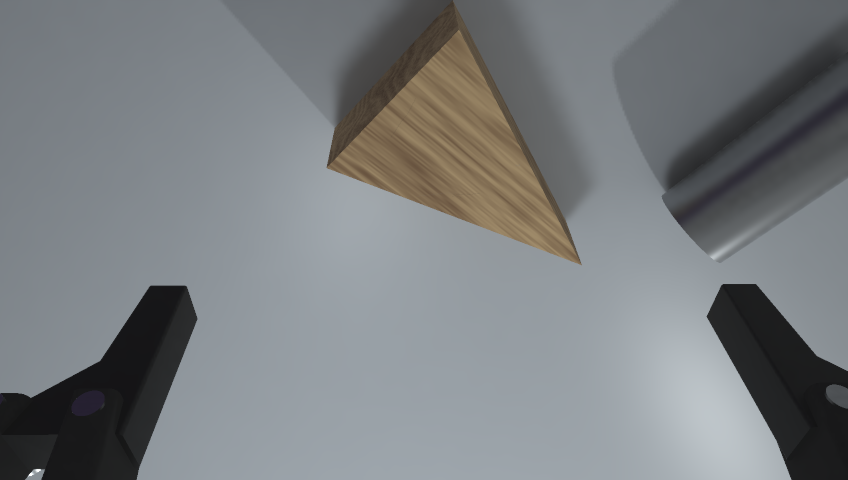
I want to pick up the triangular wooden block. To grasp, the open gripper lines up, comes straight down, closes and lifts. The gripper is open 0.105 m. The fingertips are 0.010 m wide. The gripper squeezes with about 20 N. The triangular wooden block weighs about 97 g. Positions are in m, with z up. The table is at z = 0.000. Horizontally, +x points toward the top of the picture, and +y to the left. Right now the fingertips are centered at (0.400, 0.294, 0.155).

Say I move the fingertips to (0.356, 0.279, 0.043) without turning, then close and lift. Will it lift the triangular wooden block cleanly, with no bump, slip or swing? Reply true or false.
false

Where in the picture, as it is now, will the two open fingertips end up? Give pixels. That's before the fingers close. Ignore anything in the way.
(340, 178) and (600, 179)

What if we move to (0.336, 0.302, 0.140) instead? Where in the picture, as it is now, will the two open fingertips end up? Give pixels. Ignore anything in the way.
(237, 422) and (599, 419)

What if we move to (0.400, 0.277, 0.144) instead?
(287, 264) and (768, 263)
